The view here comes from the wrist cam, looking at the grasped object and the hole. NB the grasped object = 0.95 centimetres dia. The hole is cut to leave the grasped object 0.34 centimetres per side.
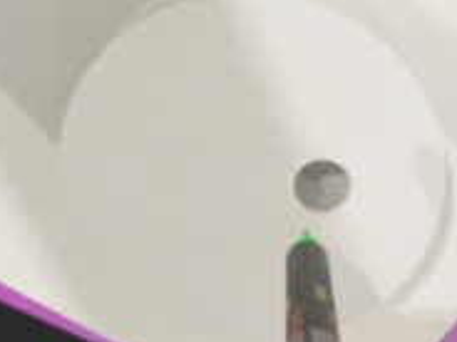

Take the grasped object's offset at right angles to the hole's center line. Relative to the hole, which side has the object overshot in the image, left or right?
Left
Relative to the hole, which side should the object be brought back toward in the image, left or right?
Right
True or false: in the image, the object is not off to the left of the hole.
False
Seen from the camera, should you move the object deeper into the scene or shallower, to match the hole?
Deeper
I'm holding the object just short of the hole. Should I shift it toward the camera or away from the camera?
I should shift it away from the camera.
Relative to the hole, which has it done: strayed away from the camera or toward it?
toward
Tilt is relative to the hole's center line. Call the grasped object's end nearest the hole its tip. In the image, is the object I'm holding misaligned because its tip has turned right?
No
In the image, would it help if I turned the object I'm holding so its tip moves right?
Yes
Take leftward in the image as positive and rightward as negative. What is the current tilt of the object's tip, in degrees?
2°
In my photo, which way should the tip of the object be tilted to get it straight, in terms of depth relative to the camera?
Toward the camera
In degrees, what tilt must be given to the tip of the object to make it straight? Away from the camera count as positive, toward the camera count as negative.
-10°
